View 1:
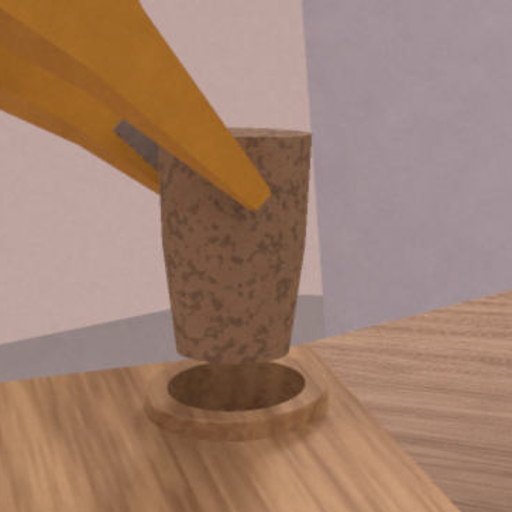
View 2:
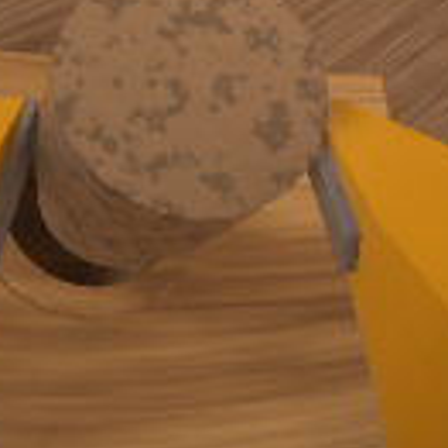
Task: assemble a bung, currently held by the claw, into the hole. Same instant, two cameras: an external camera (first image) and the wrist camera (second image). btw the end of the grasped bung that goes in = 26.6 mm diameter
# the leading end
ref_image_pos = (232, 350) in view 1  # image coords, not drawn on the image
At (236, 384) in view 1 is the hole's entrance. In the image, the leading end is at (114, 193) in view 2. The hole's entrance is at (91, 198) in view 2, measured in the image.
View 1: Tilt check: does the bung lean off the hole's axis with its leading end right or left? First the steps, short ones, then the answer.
Leading end at (232, 350)
30 mm back along its center line: (234, 191)
If it were straight, that would be at (226, 195)
The difference has a component of 8.4 px right
At about 5.48 px/mm, that's 8.4 / 5.48 = 1.5 mm
Its back end leans asin(1.5 / 30) = 3° that way, so its leading end points left
=> left
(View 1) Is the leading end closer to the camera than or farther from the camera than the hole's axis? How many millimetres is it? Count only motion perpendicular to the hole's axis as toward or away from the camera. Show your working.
View 1: leading end at (232, 350), hole at (236, 384)
View 2: leading end at (114, 193), hole at (91, 198)
Let g be the gap along the axis, d the offset away from view 1's camera, and s the offset to the right in view 1
s ≈ -0.4 mm
In view 1 it looks 6.5 mm out along the axis: 0.93 g + 0.37 d = 6.5
In view 2 it looks 3.1 mm out along the axis: 0.34 g - 0.65 d + 0.68 s = 3.1
Solving: g = 7.5 mm, d = -1.3 mm
=> closer, 1.3 mm
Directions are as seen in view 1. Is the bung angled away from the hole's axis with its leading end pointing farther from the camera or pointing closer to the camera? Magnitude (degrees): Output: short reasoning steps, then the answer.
Leading end at (232, 350)
30 mm back along its center line: (234, 191)
If it were straight, that would be at (226, 195)
The difference has a component of 4.8 px farther from the camera
At about 1.28 px/mm, that's 4.8 / 1.28 = 3.8 mm
Its back end leans asin(3.8 / 30) = 7° that way, so its leading end points closer to the camera
=> closer, 7°
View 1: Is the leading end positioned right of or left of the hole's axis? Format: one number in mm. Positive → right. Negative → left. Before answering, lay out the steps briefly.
Leading end at (232, 350), hole at (236, 384)
Gap along the axis ≈ 7.5 mm
Pushed straight in, it lands at (234, 386)
Its miss has a component of 1.9 px left
Scale that way ≈ 5.18 px/mm
Offset = 1.9 / 5.18 = 0.4 mm
=> -0.4
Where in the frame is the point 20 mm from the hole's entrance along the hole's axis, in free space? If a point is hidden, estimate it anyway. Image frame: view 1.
(232, 285)
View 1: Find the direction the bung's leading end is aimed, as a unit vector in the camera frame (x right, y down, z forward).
[-0.02, 0.96, 0.27]
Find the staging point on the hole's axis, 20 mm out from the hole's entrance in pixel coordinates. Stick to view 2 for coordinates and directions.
(136, 169)
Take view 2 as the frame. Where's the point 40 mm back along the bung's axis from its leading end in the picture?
(193, 84)
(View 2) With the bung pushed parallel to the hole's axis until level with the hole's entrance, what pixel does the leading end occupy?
(99, 202)
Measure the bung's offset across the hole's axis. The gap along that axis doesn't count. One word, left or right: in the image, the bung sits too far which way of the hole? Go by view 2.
right
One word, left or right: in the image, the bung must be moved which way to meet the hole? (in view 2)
left
